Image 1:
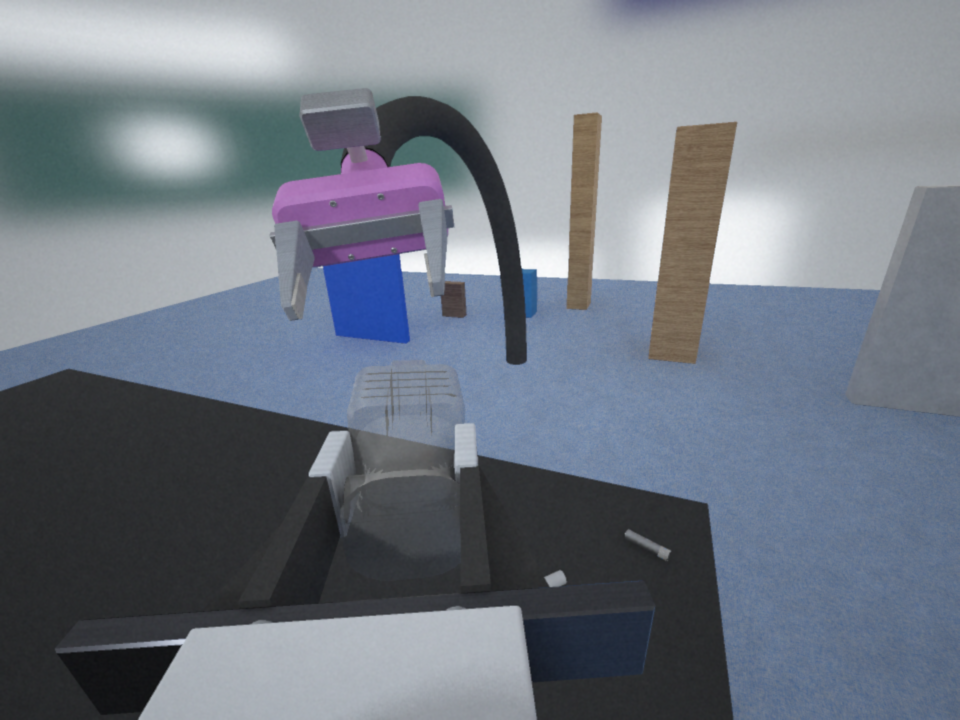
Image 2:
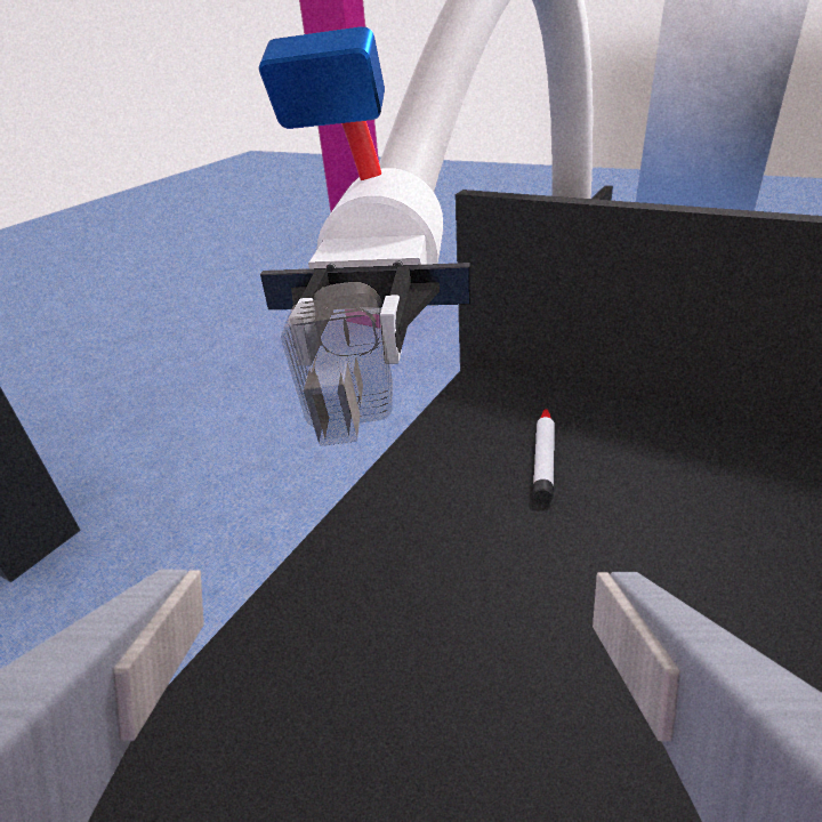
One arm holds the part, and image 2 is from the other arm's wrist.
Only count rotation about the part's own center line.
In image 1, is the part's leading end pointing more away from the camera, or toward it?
away

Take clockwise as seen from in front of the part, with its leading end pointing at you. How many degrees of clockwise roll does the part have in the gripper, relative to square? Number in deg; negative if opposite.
-5
